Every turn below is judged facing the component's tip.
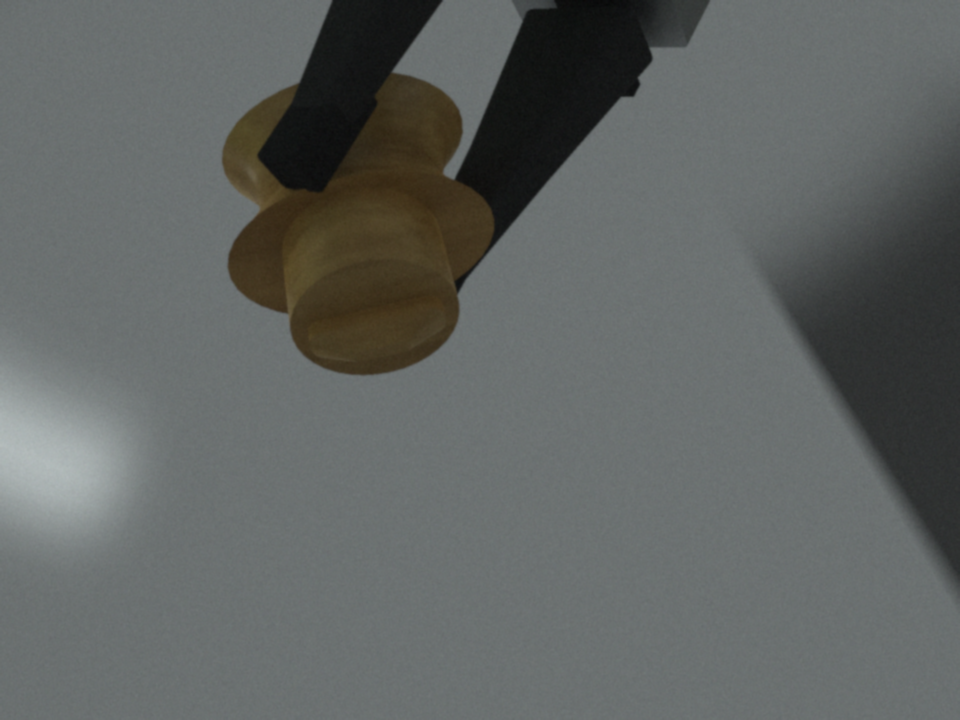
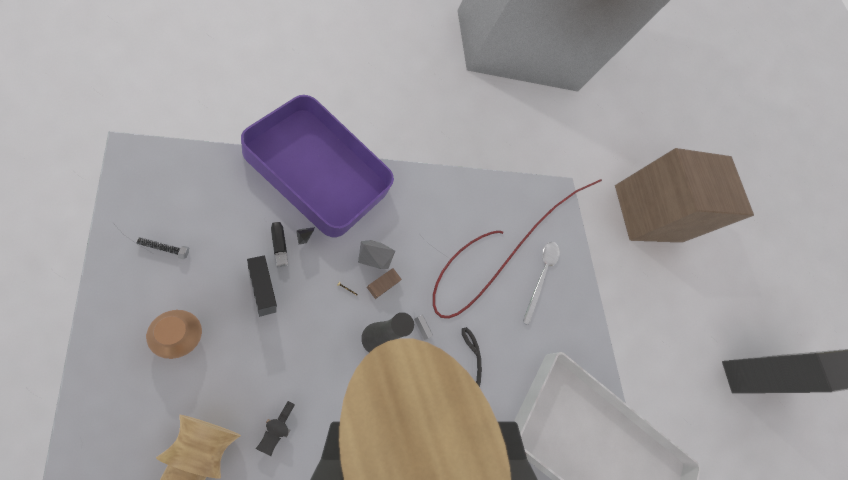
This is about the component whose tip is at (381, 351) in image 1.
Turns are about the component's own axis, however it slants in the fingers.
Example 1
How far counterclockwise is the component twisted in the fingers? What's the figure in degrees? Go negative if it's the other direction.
-20

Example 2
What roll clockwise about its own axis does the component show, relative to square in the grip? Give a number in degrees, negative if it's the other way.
20
